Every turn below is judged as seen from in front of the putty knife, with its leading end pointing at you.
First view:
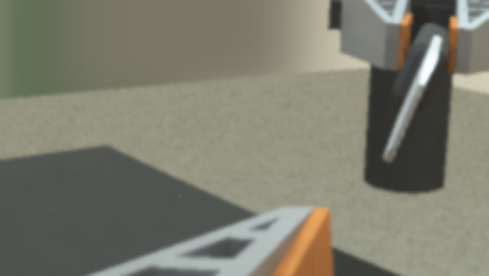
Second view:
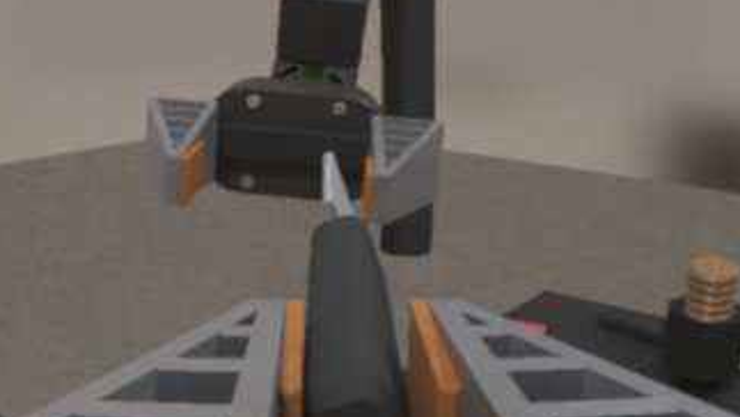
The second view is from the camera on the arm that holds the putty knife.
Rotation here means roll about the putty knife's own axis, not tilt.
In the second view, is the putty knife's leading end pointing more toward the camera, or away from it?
Away
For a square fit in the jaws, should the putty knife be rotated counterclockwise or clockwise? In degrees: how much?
Counterclockwise, 20 degrees
